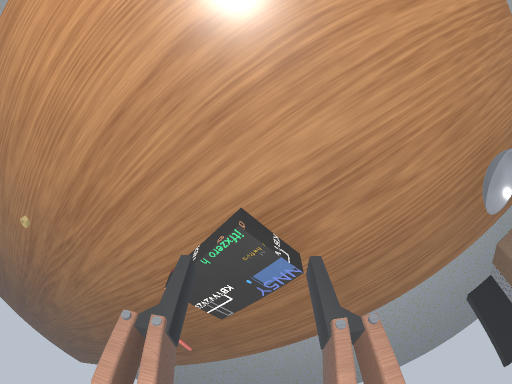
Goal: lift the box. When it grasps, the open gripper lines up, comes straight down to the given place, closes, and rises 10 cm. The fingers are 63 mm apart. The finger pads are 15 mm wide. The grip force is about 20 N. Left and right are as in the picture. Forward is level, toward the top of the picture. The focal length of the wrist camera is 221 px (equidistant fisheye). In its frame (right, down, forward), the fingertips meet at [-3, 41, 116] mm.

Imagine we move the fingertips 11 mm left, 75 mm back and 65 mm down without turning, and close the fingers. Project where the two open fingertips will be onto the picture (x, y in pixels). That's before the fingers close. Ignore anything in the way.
[210, 269] and [274, 270]

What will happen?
A finger hits the box on the way in.
